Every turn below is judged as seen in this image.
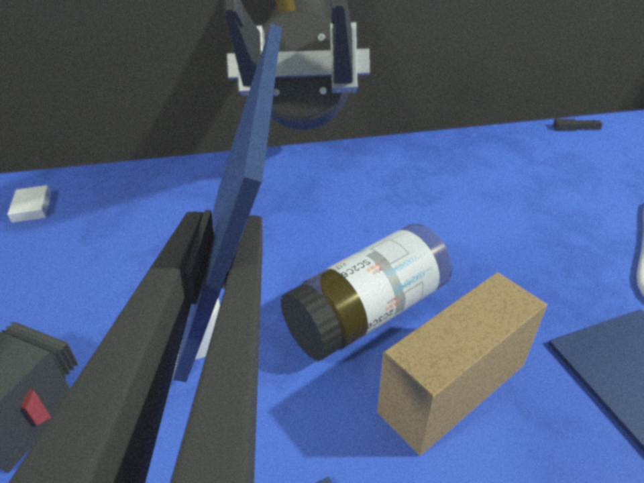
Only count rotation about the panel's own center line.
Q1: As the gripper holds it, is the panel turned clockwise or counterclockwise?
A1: clockwise

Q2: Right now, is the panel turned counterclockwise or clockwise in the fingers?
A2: clockwise
